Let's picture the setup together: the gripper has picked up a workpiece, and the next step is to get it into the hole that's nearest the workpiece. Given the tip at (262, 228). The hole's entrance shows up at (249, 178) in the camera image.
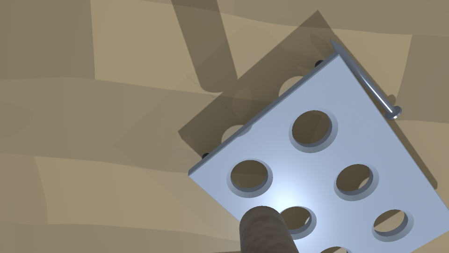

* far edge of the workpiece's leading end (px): (266, 250)
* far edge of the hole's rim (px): (252, 194)
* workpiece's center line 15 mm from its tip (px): (267, 248)
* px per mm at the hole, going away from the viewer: 2.0
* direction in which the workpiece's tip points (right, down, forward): [0.01, -0.08, 1.00]
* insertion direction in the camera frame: [-0.04, -0.41, 0.91]
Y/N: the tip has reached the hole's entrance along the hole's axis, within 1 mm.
no
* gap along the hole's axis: 29.6 mm
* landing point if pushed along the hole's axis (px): (252, 179)
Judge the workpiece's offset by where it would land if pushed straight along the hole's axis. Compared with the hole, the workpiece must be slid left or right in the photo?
Left
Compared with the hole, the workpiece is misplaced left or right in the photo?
Right
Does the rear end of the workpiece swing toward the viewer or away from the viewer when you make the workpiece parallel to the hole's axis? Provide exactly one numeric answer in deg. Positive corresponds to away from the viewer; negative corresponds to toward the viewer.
20
